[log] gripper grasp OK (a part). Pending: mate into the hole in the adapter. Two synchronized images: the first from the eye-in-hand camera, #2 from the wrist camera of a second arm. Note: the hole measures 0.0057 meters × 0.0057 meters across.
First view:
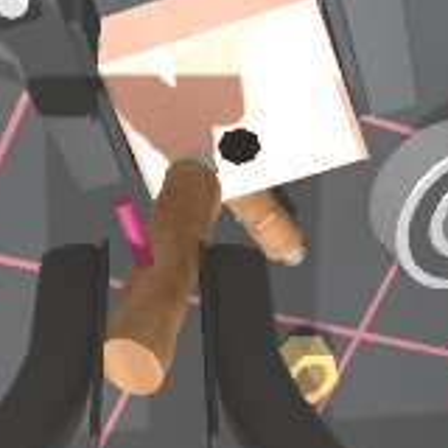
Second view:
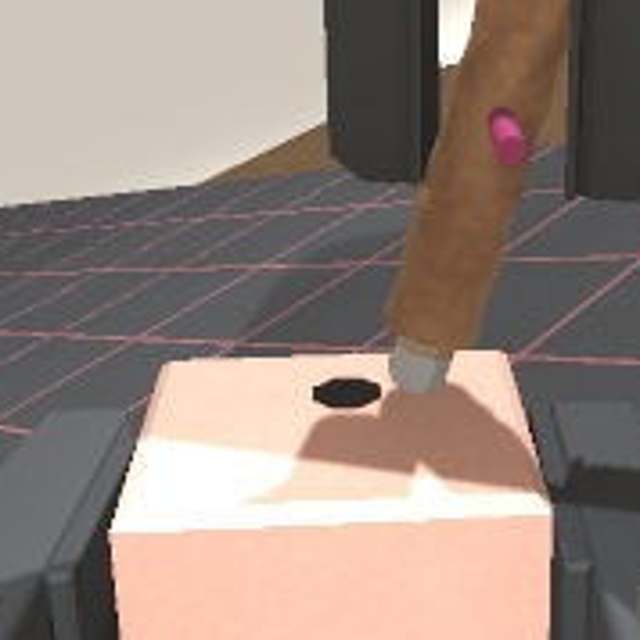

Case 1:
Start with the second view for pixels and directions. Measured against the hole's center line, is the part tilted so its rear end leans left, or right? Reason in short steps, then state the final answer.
Tip at x=413, y=382
30 mm back along its center line: x=515, y=46
If it were straight, that would be at x=409, y=34
The difference has a component of 107.1 px right
At about 12.82 px/mm, that's 107.1 / 12.82 = 8.4 mm
Its rear end leans asin(8.4 / 30) = 16° that way, so its tip points left
Final answer: right
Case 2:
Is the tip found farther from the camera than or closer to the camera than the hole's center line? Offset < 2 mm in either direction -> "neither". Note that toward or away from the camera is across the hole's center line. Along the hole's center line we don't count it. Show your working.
The second view: tip at x=413, y=382, hole at x=346, y=392
The first view: tip at x=201, y=161, hole at x=239, y=146
Let g be the gap along the axis, d the offset away from the second view's camera, and s the offset to the right in the second view
s ≈ 5.7 mm
In the second view it looks 0.6 mm out along the axis: 0.89 g + 0.45 d - 0.01 s = 0.6
In the first view it looks 1.4 mm out along the axis: 0.55 g + 0.82 d + 0.16 s = 1.4
Solving: g = 0.7 mm, d = 0.2 mm
Final answer: neither
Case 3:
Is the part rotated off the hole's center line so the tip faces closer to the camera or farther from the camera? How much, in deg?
closer, 1°
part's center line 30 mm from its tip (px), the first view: x=145, y=323
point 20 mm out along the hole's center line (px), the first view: x=250, y=236
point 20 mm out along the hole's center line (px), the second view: x=339, y=168
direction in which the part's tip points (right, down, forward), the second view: [-0.27, 0.92, 0.29]
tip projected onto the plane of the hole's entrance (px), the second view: x=413, y=390
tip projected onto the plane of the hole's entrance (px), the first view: x=201, y=158
